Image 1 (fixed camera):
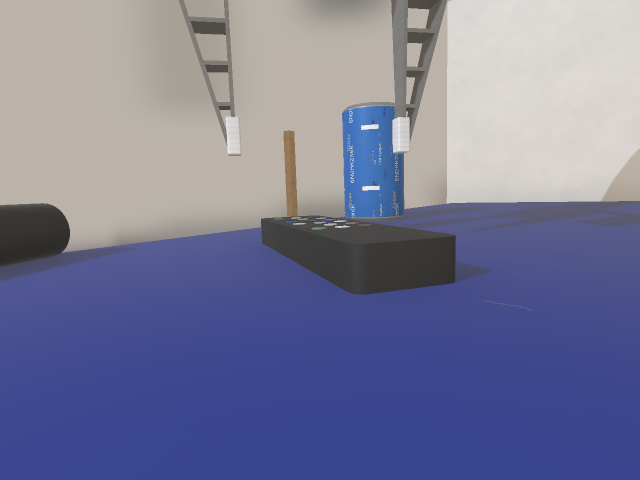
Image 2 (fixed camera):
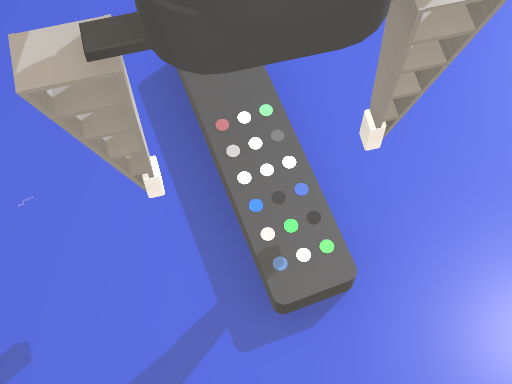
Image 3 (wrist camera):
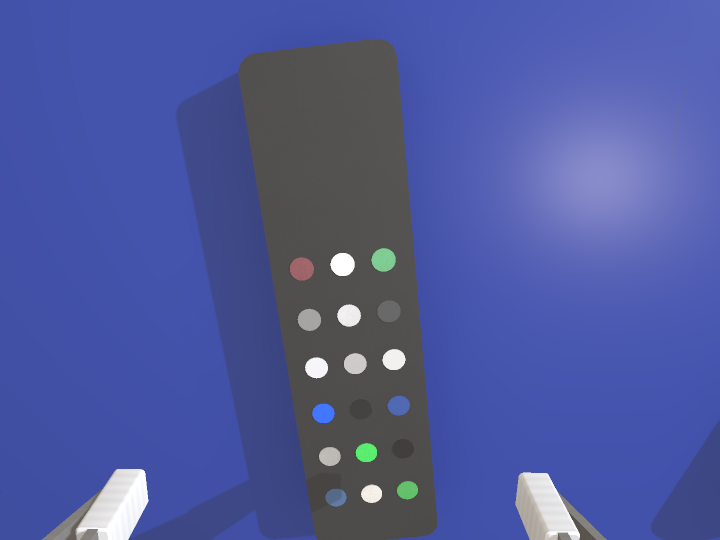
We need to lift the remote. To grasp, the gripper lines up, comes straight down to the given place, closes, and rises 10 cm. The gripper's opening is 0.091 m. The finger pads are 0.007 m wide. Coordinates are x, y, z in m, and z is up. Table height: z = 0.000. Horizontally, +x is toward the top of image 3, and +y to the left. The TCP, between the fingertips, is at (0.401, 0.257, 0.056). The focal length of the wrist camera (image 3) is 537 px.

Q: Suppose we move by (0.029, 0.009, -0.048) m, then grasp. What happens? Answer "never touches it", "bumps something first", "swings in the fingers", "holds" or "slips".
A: holds

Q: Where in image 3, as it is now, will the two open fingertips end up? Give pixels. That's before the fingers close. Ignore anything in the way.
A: (163, 307) and (450, 311)

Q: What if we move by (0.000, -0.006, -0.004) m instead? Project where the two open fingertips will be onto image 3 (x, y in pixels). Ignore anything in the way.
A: (175, 475) and (534, 479)
